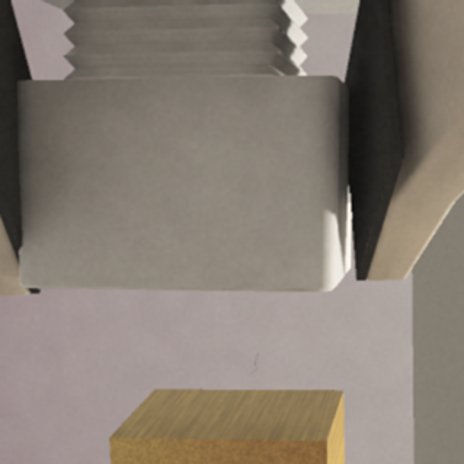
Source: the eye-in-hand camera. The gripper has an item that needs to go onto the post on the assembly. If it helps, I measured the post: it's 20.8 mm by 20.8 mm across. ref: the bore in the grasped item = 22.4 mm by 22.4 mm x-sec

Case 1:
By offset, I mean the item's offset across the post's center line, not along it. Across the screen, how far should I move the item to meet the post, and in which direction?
3.3 mm to the right
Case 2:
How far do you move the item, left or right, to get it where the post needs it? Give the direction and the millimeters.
3.3 mm right
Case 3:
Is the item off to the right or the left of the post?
It's off to the left.
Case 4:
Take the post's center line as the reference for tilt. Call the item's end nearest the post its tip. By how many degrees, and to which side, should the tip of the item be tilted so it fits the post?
2.1° to the right
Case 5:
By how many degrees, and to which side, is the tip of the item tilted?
2.1° to the left
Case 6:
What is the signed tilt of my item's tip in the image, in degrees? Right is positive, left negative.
-2.1°
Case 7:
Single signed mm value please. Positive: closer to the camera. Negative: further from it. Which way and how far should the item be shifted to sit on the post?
12.9
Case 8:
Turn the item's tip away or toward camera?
away
